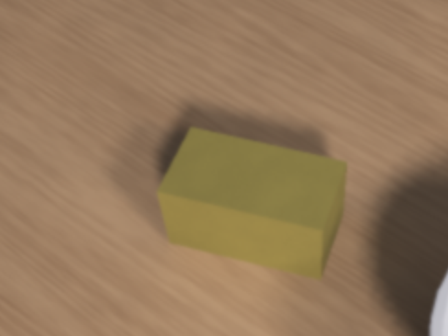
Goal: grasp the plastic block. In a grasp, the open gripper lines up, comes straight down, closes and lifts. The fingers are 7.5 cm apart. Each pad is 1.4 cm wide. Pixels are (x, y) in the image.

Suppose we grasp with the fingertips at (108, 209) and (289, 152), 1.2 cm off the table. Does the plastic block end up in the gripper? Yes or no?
No
